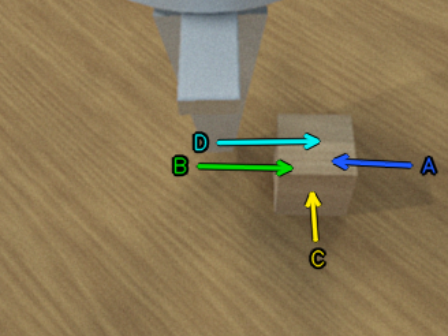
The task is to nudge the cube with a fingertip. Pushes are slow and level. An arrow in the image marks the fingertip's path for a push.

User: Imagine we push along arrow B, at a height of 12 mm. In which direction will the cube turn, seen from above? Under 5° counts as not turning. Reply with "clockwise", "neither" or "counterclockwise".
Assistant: neither
